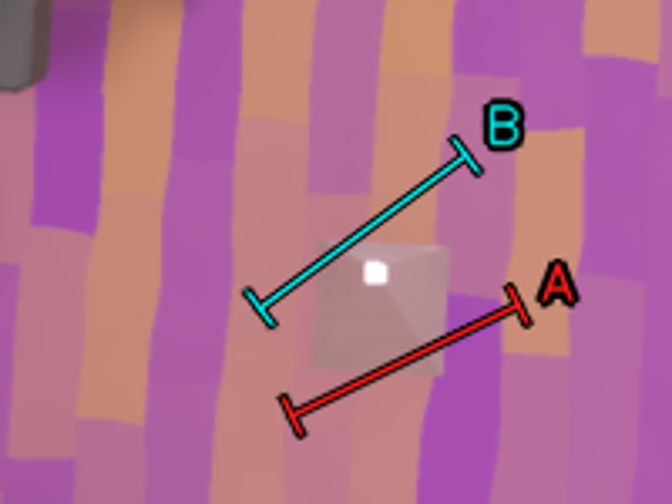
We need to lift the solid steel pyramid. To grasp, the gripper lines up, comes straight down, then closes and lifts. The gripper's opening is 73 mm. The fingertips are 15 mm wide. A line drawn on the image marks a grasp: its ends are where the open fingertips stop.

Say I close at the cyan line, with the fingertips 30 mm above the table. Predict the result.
It slips out as the fingers close.
